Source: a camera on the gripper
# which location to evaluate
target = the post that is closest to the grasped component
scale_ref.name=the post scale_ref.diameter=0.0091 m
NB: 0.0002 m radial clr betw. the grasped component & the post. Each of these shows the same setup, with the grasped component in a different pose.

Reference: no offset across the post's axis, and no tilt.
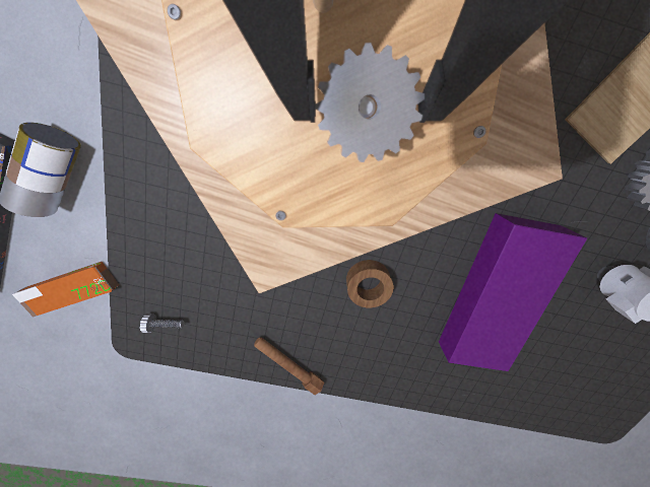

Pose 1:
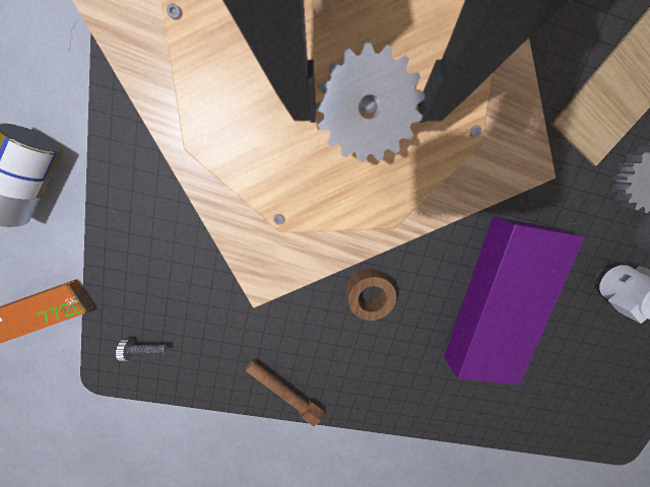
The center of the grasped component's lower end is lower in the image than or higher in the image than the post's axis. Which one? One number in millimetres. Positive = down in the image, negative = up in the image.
+2.8
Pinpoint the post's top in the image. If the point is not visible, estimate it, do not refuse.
[368, 101]
